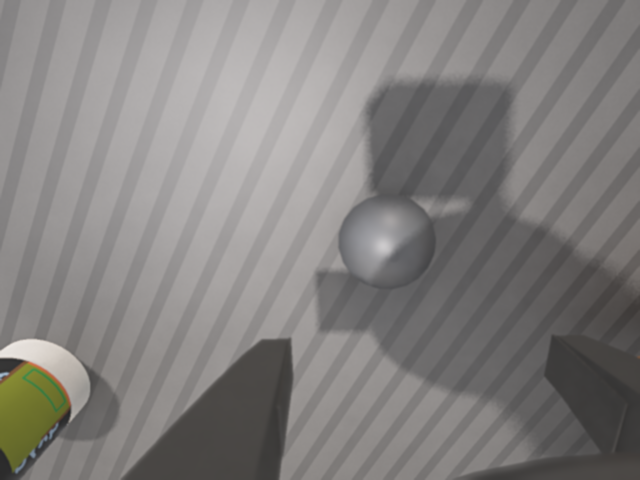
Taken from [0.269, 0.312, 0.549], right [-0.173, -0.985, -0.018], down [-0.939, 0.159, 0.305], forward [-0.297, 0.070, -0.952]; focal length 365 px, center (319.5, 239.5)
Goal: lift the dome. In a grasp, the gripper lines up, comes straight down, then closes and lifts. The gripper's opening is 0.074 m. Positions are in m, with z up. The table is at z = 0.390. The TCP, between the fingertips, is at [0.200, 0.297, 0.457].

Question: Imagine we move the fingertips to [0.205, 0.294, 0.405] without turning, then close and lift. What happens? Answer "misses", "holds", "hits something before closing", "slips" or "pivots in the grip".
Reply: slips

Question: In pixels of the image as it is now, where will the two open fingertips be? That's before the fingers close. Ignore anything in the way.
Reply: [306, 272] and [481, 269]

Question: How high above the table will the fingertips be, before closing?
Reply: 0.015 m
